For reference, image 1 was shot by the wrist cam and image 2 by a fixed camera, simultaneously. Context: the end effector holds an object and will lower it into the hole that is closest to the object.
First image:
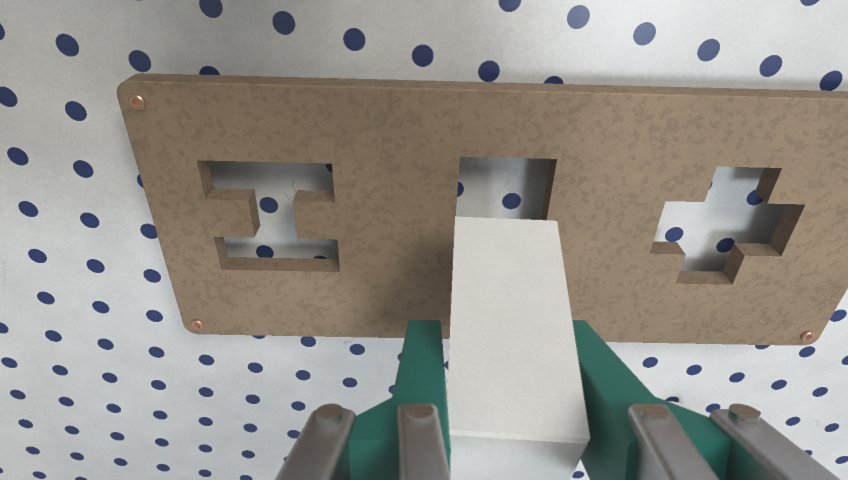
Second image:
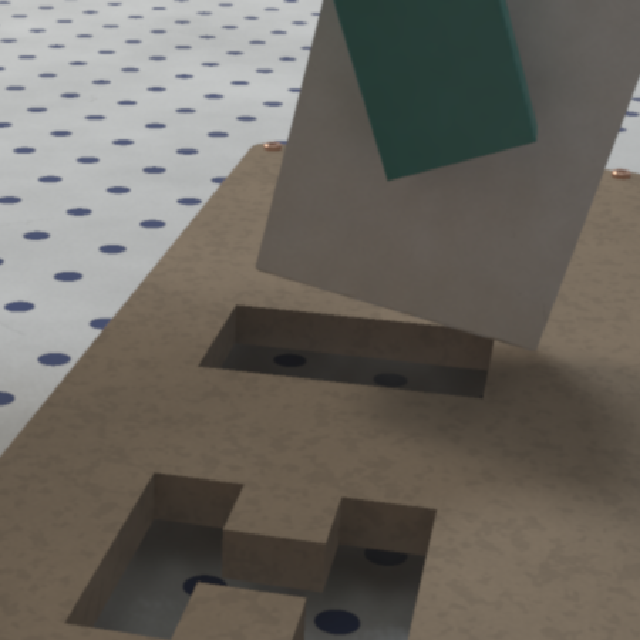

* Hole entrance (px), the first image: x=500, y=224
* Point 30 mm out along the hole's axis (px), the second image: x=362, y=169
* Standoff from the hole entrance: 14 mm
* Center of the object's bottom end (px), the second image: x=403, y=276
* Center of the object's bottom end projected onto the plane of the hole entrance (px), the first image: x=493, y=245
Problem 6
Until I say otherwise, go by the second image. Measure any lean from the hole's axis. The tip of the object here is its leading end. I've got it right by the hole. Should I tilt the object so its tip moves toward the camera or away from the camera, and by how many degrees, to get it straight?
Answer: Tip toward the camera, 5.2°
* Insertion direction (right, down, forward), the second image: [-0.01, 0.90, 0.44]
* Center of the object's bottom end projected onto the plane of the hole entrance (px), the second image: x=396, y=357
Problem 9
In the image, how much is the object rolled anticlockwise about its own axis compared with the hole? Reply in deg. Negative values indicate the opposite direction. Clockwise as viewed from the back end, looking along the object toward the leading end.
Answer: +1.5
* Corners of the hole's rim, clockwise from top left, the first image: x=459, y=156, x=557, y=158, x=535, y=283, x=451, y=281
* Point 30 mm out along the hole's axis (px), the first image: x=514, y=284
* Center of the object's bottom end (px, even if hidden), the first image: x=498, y=271
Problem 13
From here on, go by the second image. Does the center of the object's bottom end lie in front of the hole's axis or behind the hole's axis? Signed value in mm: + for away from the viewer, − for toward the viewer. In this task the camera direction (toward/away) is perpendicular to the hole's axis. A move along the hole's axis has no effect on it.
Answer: -2
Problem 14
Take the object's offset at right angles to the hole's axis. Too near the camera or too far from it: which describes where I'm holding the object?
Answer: Too near the camera.
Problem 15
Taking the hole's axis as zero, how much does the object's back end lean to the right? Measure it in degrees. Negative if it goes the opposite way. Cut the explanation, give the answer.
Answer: +11.7
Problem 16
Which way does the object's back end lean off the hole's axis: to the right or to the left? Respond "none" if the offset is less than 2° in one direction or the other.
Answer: Right
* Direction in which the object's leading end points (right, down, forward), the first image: [0.07, -0.71, 0.70]
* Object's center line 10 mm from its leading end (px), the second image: x=421, y=219
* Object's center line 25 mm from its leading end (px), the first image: x=500, y=343
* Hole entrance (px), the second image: x=350, y=348
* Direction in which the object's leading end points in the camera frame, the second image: [-0.20, 0.82, 0.53]
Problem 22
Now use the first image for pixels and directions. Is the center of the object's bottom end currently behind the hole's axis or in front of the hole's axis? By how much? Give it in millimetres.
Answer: 7 mm behind
